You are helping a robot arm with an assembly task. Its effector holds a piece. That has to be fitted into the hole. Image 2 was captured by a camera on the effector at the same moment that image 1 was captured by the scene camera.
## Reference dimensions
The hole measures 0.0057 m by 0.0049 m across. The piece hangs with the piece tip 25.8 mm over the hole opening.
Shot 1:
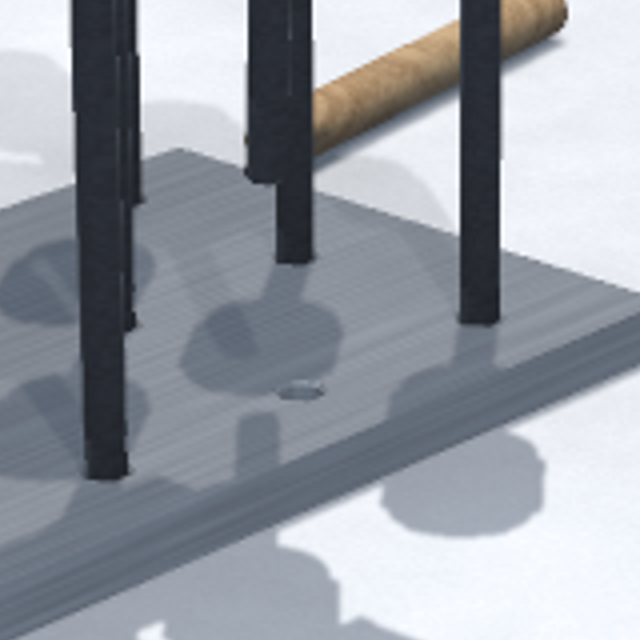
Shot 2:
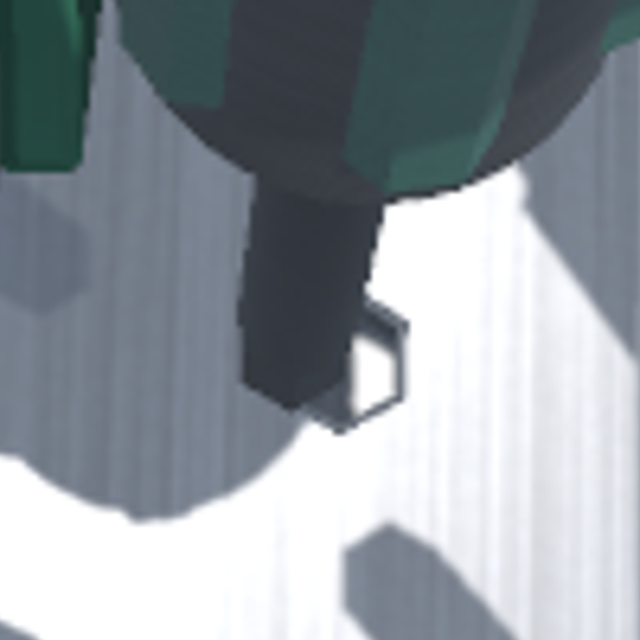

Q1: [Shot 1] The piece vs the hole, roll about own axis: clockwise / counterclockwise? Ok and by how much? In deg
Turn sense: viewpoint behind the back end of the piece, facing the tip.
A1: Counterclockwise, 2°
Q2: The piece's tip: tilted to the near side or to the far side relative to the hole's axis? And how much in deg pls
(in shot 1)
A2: Near side, 1°
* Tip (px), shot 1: (265, 179)
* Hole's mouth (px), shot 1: (300, 390)
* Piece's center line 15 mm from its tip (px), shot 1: (268, 51)
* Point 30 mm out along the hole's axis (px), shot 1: (298, 143)
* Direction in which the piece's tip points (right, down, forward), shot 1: [-0.04, 0.93, 0.38]
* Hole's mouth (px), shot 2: (340, 357)
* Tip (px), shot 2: (290, 352)
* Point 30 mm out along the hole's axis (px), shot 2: (356, 272)
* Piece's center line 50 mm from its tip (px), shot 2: (334, 124)
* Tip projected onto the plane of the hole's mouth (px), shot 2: (282, 419)
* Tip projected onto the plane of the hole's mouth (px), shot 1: (268, 391)
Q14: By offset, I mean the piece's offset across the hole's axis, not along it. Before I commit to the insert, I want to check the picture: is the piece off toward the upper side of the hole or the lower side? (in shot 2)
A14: It's off toward the lower side in the picture.
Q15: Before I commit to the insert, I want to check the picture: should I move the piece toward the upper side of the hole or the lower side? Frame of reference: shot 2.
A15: Move it toward the upper side in the picture.
